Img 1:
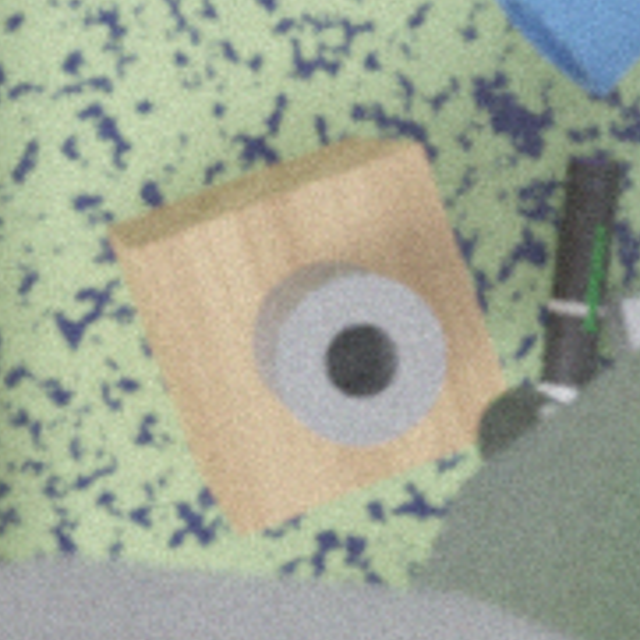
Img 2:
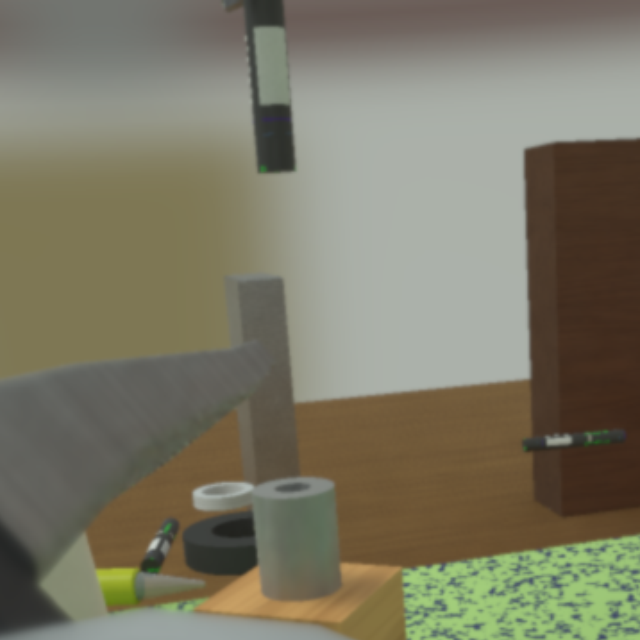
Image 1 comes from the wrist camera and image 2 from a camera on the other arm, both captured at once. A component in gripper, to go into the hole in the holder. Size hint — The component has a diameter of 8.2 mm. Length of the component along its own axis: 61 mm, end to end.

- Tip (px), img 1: [522, 435]
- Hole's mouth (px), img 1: [362, 361]
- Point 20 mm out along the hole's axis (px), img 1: [392, 381]
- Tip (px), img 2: [277, 172]
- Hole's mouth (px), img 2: [292, 487]
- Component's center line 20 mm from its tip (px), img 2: [268, 71]
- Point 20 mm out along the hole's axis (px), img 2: [285, 401]
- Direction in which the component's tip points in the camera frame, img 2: [0.05, 0.97, 0.24]
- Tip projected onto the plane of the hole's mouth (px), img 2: [304, 488]
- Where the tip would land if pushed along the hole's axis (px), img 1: [385, 351]
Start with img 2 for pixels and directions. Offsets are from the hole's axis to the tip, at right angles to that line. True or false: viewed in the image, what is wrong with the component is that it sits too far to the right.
True
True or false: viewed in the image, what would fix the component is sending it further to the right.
False
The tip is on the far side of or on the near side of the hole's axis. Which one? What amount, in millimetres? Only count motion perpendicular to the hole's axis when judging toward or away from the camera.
Near side, 1.3 mm
